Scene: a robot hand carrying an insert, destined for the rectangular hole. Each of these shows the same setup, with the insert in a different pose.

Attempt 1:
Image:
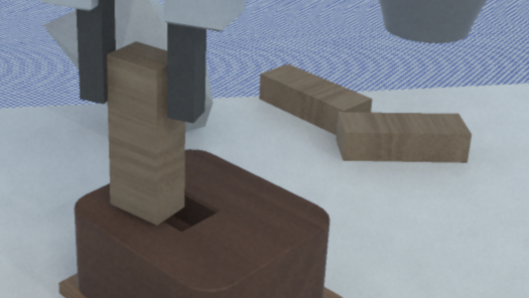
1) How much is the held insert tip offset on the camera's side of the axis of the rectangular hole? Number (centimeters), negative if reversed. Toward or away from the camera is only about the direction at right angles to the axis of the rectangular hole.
0.3
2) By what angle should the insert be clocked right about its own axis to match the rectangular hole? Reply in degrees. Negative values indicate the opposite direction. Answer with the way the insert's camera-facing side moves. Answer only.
-8
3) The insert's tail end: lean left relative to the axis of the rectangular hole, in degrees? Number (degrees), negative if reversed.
0
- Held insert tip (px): [147, 205]
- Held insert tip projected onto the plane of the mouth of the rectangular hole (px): [147, 210]
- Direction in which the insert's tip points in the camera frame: [0.03, 0.92, 0.40]
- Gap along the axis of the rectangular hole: 0.2 cm

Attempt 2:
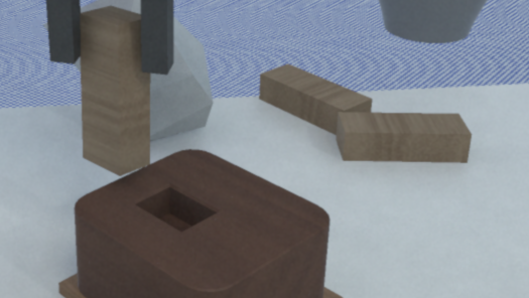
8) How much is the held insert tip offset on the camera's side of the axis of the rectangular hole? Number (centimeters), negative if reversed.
-2.3
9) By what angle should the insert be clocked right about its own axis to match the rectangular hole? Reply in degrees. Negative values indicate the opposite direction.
0
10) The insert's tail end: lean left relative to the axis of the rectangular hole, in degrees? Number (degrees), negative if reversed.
0
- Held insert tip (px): [116, 161]
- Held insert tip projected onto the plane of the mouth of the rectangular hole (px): [116, 173]
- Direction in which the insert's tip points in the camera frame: [0.02, 0.94, 0.33]
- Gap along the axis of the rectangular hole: 0.6 cm

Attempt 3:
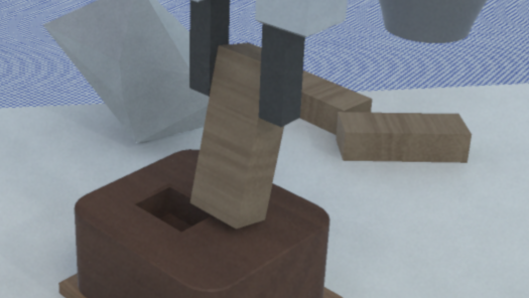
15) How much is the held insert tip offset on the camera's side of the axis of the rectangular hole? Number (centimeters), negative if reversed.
0.7
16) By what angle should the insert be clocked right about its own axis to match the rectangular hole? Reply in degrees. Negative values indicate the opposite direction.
0
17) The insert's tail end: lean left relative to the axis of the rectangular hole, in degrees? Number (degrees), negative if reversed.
-9
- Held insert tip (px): [227, 211]
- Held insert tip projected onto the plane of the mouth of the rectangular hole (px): [226, 218]
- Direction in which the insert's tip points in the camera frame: [-0.14, 0.95, 0.28]
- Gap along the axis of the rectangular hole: 0.3 cm

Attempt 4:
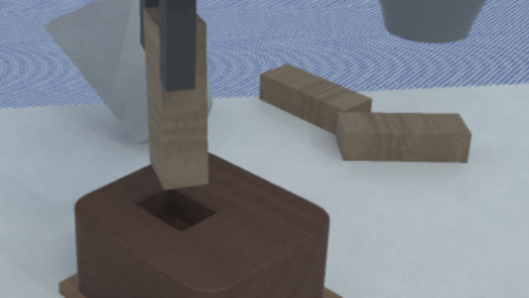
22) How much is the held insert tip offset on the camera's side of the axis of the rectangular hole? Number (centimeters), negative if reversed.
0.2
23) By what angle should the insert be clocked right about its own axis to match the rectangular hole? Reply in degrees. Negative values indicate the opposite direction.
29
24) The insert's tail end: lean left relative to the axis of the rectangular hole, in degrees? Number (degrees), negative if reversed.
2
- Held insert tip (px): [178, 172]
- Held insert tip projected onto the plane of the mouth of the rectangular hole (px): [177, 209]
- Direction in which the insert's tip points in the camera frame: [0.05, 0.92, 0.38]
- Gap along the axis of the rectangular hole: 1.6 cm
